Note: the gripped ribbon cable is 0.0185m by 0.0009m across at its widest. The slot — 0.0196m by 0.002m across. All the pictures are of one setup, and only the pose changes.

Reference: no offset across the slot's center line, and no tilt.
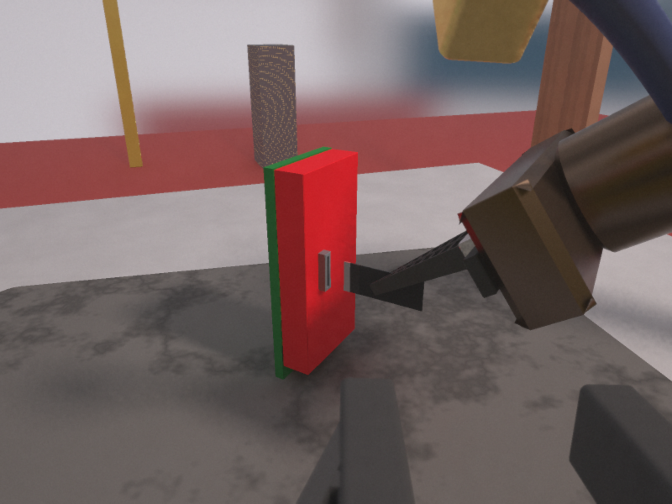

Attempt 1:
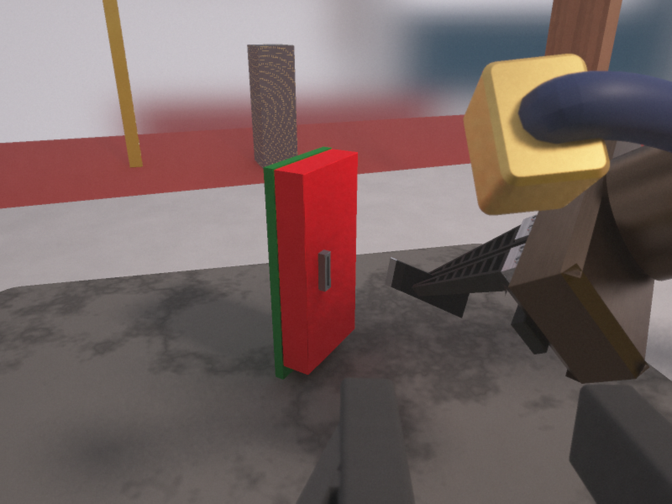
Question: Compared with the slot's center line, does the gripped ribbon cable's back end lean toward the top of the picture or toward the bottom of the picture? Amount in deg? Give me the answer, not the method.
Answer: 9° down
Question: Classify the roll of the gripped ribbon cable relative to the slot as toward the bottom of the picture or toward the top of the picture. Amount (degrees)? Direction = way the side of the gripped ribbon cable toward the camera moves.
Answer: 3° down
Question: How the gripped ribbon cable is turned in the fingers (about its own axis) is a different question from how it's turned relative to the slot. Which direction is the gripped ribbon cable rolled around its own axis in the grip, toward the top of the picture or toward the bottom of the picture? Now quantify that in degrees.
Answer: 15° up
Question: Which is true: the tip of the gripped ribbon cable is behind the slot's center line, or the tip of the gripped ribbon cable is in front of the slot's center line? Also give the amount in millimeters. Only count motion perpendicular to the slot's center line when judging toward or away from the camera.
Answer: 13 mm behind
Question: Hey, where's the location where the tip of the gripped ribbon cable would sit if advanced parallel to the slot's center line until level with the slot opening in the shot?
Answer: (341, 259)
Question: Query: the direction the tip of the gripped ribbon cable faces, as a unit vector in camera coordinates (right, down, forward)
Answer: [-0.83, -0.36, 0.43]

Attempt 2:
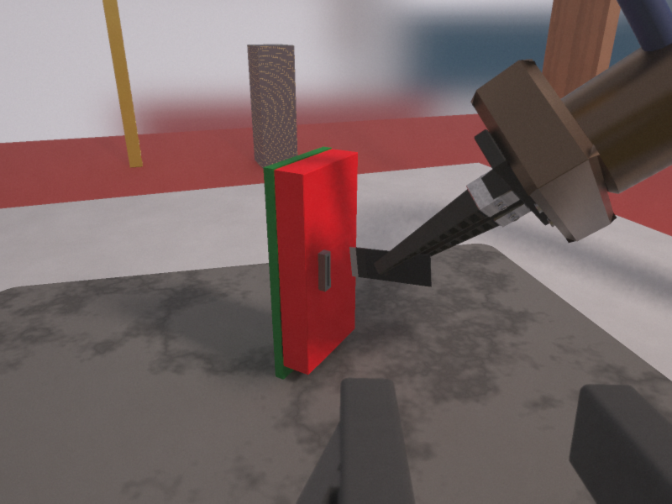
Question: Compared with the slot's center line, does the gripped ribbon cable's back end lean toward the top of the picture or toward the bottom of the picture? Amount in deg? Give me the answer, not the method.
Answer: 6° up
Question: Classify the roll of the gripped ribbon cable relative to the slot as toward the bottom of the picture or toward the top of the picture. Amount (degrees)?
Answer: 1° down
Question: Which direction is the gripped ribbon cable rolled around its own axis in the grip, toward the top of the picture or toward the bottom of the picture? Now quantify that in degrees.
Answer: 30° down
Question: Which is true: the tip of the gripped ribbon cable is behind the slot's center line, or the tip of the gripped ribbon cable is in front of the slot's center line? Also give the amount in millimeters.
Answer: 3 mm behind
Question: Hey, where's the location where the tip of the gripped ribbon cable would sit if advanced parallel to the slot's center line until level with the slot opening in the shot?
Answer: (333, 257)
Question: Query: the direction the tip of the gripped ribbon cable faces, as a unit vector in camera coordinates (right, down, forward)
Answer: [-0.87, -0.10, 0.49]
